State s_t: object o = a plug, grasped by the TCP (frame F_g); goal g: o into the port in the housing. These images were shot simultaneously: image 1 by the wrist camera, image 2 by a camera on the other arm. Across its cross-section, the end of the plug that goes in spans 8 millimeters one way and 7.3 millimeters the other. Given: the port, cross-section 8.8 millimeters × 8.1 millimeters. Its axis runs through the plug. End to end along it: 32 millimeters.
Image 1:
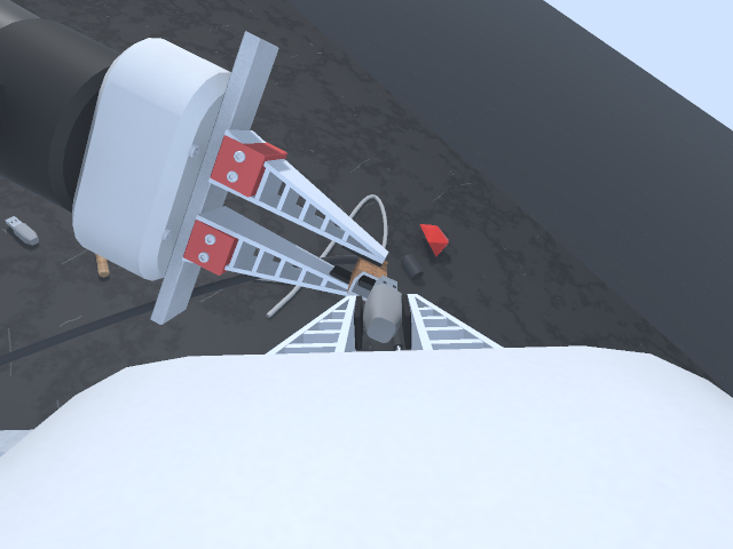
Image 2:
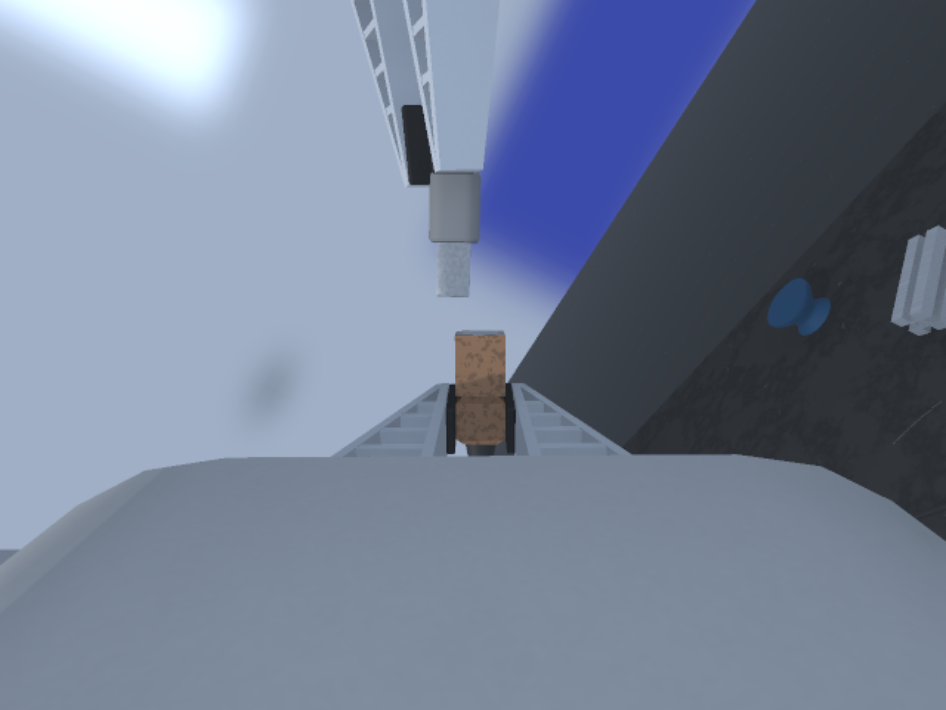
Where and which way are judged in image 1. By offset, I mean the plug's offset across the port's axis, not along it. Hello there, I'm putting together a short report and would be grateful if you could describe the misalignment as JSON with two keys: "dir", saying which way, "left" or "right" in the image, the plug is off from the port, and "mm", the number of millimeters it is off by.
{"dir": "right", "mm": 7}

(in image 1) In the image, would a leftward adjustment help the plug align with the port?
Yes

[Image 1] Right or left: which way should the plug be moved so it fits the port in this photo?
left

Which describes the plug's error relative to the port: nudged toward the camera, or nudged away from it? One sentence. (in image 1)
It's nudged toward the camera.

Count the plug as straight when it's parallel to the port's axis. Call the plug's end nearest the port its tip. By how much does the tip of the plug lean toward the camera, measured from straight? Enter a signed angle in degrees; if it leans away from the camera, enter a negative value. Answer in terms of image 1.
2°

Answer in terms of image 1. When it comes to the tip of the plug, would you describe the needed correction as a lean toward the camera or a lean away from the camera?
Away
